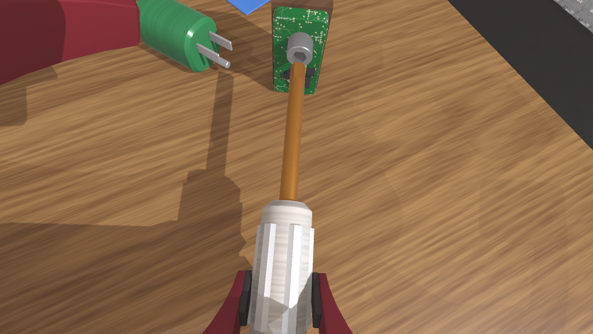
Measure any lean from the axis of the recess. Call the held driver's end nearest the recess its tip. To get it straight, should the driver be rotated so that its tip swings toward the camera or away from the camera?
Away from the camera
